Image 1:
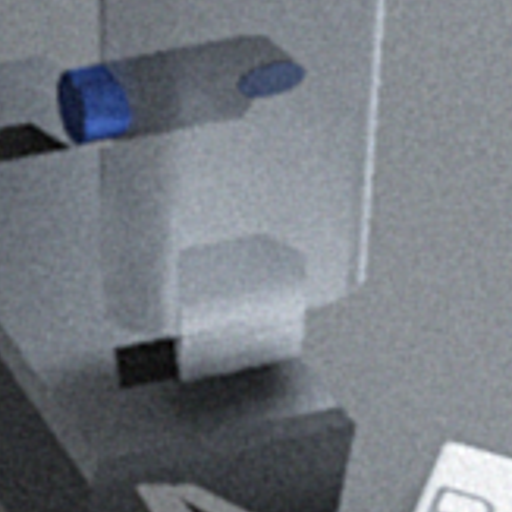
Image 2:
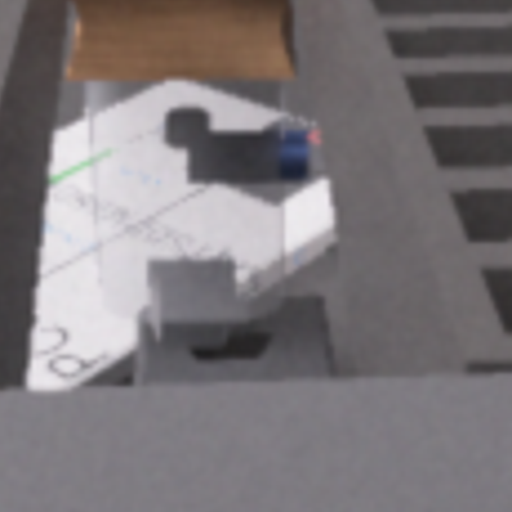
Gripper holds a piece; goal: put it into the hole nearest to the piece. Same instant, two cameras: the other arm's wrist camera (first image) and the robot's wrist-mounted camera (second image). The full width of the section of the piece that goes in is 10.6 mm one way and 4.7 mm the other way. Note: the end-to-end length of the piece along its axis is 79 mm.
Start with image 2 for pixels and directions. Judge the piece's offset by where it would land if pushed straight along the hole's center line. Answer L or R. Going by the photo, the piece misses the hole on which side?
L

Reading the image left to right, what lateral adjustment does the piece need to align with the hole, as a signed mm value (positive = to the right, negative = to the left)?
+4 mm

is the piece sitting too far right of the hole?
no

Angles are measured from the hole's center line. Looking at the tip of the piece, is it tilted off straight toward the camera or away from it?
Away

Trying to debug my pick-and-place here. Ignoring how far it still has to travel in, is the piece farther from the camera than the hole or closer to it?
Farther

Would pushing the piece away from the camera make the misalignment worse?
Yes

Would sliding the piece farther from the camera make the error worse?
Yes

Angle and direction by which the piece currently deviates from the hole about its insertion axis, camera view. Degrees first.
3° clockwise

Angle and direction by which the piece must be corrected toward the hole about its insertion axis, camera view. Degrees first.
3° counterclockwise

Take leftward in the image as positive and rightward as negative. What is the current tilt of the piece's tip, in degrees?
2°

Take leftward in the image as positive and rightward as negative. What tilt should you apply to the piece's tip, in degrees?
-2°

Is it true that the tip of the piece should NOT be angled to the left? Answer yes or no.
yes
